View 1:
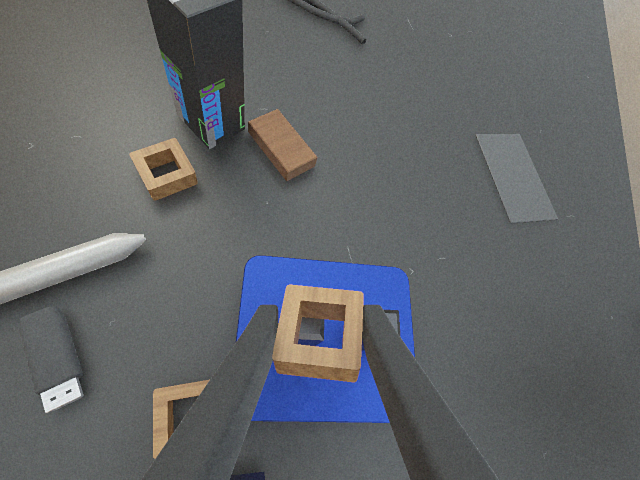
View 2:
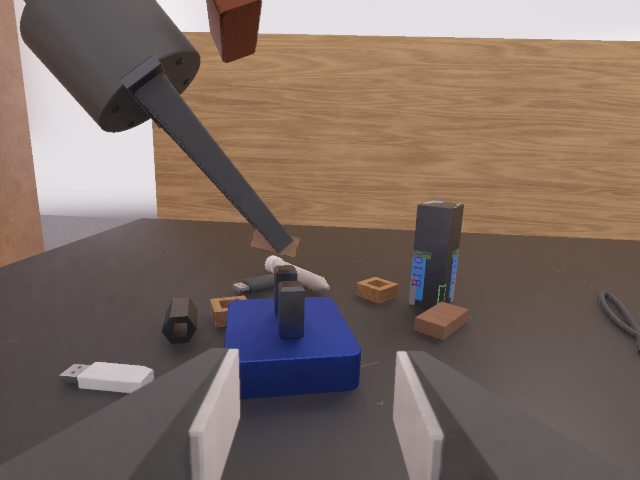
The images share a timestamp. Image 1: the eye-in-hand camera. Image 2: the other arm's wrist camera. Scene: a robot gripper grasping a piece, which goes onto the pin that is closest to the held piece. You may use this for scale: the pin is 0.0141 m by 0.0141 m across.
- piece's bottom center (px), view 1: (320, 339)
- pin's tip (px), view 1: (307, 320)
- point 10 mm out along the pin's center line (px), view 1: (312, 315)
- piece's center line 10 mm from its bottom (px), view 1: (320, 326)
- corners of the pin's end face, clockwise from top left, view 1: (296, 307), (320, 308), (320, 334), (294, 332)
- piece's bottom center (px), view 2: (273, 251)
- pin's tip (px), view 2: (285, 267)
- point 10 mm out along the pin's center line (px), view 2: (285, 252)
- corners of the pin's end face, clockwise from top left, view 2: (277, 265), (292, 265), (294, 269), (278, 269)
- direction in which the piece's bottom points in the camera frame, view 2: [-0.26, 0.97, -0.01]
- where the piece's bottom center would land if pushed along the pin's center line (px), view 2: (272, 269)
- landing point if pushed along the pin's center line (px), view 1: (314, 343)
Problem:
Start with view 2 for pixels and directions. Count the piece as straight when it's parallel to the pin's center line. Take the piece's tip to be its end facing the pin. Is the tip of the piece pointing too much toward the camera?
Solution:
Yes
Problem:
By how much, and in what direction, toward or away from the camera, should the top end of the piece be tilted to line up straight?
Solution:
12.1° toward the camera
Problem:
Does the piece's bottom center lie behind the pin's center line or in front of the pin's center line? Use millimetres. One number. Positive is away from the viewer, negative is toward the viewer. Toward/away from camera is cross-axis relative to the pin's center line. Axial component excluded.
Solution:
-4
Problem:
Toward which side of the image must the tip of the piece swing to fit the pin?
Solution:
Right
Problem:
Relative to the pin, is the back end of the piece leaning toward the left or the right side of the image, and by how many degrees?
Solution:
Toward the right side, 14.5 degrees
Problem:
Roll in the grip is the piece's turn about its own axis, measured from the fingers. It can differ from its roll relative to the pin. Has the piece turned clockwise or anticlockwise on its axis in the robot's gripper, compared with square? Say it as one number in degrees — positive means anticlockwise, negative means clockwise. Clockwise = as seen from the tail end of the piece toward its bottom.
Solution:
-6.5
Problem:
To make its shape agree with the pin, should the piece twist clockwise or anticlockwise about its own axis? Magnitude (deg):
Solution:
anticlockwise, 6.5°
